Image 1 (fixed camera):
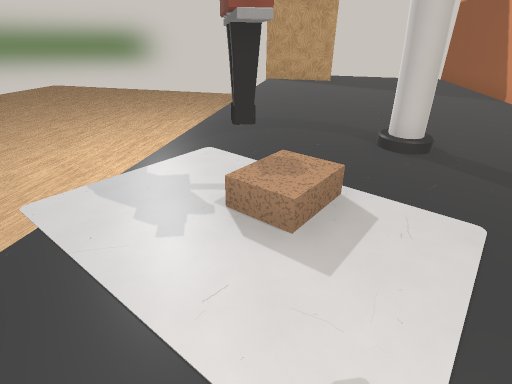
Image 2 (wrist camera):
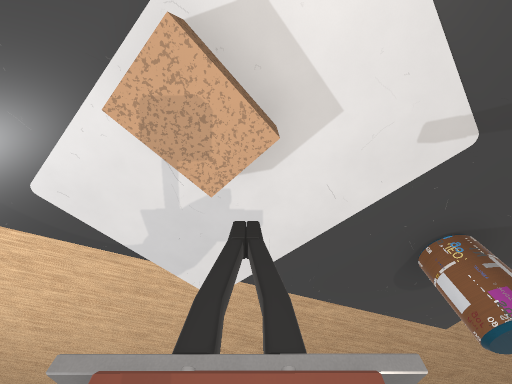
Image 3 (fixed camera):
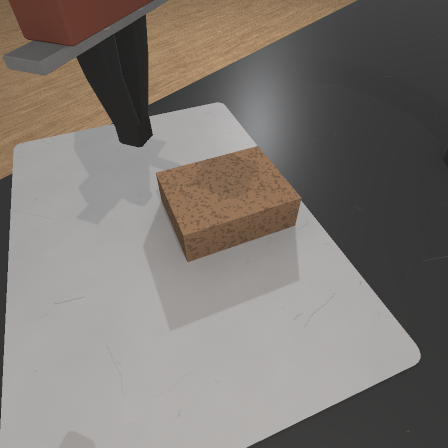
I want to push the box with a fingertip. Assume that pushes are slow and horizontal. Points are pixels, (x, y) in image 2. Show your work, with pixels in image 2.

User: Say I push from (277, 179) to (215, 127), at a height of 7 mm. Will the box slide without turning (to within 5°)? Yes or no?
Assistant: Center of mass: (199, 118)
The line of the push goes through the center of mass.
That leaves almost no lever to turn it.
Answer: Yes
